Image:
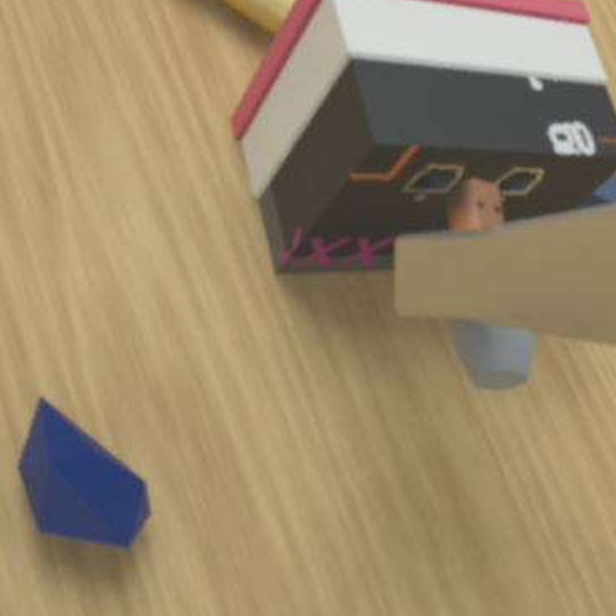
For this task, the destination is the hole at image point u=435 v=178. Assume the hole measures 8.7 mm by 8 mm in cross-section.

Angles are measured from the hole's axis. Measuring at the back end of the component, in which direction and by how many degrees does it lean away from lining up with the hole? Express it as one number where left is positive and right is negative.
+9°
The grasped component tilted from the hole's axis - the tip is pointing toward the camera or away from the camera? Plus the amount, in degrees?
Away, 8 deg
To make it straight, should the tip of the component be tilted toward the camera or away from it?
The tip should be tilted 8° toward the camera.
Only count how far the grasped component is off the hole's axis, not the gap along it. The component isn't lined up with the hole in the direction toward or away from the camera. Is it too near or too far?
Too near
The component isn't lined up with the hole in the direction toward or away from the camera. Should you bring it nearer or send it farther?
Farther
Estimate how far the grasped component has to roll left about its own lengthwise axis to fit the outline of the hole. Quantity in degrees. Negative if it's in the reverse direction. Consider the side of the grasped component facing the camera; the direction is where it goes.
+4
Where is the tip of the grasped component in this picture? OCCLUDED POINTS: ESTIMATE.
(474, 190)
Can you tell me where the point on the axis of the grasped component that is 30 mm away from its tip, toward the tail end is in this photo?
(494, 337)
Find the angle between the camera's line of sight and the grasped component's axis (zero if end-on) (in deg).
57 deg
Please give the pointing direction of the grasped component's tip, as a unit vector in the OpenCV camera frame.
[-0.11, -0.88, 0.47]
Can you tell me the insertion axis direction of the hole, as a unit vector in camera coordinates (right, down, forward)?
[-0.28, -0.90, 0.35]
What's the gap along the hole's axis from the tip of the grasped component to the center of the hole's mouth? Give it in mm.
8.1 mm
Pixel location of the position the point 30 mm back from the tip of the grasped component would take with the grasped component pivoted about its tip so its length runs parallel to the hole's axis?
(521, 339)
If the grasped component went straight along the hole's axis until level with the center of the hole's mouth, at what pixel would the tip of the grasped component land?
(462, 153)
